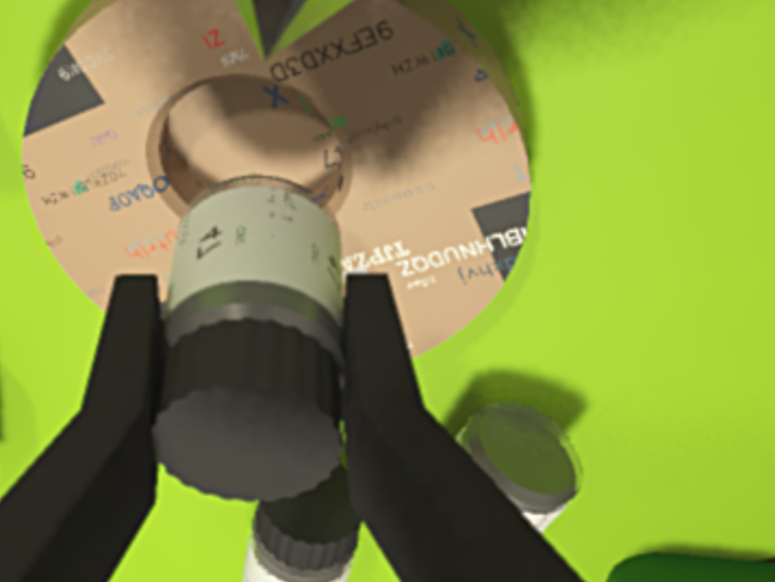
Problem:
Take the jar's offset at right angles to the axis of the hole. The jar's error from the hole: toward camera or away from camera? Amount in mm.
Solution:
Away from camera, 2.2 mm.

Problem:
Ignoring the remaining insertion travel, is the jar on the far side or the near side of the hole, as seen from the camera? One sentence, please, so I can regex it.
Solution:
It is on the far side.

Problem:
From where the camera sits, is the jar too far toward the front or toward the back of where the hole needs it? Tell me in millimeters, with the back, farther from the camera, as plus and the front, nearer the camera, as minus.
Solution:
+2.2 mm

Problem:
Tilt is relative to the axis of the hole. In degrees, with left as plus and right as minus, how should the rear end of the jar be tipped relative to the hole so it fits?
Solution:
+5.7°

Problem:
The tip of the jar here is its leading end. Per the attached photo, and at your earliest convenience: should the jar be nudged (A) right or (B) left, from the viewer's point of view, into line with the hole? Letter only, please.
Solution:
B
